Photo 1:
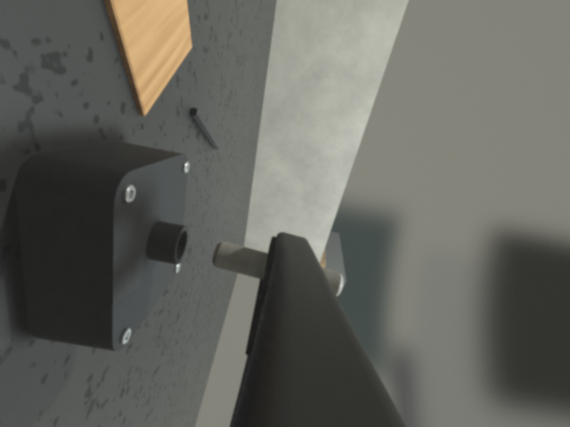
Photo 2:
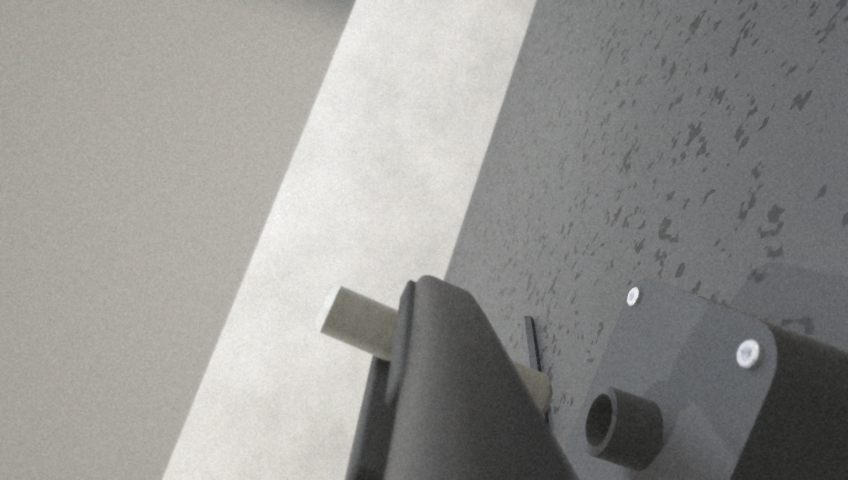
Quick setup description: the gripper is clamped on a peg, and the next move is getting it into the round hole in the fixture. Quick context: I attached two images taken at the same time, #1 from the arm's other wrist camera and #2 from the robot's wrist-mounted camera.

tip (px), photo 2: (543, 400)
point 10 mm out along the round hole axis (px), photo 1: (210, 250)
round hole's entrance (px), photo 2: (598, 419)

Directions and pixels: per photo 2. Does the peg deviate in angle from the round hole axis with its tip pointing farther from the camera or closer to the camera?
farther

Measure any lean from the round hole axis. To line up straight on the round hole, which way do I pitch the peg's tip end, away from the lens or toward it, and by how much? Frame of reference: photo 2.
Toward the lens, 2.1°
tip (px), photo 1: (215, 253)
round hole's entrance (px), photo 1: (182, 245)
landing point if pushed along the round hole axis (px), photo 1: (181, 247)

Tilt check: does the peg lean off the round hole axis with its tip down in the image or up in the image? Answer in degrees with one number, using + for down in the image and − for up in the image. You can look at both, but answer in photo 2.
4.1

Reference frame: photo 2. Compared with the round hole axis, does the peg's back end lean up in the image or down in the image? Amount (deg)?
4.1° up
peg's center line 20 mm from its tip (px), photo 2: (448, 359)
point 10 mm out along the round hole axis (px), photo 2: (550, 403)

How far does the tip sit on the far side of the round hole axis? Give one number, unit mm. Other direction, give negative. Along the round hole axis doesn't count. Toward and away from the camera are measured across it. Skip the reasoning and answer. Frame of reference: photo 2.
-1

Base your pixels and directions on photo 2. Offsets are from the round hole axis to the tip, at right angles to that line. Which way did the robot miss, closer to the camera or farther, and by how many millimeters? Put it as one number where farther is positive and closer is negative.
-1 mm
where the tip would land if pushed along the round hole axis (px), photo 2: (600, 420)
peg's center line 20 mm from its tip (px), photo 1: (270, 267)
